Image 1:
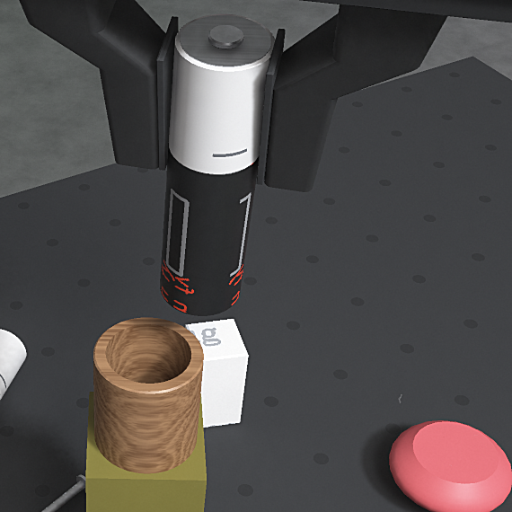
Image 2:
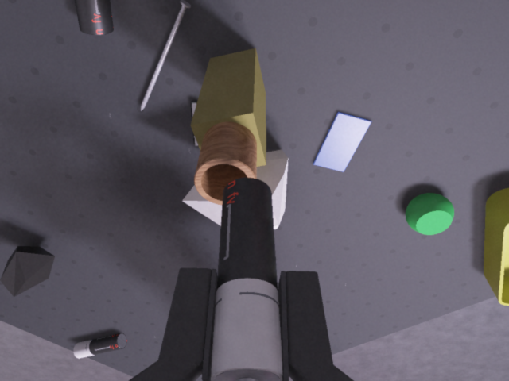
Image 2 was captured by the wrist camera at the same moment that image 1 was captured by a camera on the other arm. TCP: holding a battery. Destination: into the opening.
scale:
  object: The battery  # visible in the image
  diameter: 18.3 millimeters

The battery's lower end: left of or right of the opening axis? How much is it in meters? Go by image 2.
right, 0.0091 m

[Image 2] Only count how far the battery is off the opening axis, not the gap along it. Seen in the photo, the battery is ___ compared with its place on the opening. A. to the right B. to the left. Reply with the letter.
A

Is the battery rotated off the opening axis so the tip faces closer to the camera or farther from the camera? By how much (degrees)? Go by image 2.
closer, 5.4°

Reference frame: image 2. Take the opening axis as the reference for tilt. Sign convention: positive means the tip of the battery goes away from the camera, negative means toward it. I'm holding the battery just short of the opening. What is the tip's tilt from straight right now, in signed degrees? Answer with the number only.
-5.4

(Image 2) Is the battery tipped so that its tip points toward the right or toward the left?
Its tip points toward the left.

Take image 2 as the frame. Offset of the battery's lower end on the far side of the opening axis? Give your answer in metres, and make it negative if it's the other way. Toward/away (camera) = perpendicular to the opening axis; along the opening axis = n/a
-0.0086

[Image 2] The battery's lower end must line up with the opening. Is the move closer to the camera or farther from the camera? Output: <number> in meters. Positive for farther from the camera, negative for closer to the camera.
0.0086
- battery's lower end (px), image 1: [199, 287]
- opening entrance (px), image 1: [148, 353]
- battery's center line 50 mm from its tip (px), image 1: [218, 107]
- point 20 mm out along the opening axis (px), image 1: [150, 288]
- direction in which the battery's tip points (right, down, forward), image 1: [0.03, 0.65, 0.76]
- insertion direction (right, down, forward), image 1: [0.04, 0.73, 0.68]
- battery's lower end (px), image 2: [247, 194]
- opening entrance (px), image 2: [225, 183]
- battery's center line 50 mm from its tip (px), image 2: [247, 323]
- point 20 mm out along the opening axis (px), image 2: [221, 216]
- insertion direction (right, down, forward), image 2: [0.02, -0.64, 0.76]
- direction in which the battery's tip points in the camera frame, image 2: [-0.01, -0.72, 0.70]
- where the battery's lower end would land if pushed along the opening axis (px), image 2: [248, 169]
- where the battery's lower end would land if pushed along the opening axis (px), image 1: [195, 338]
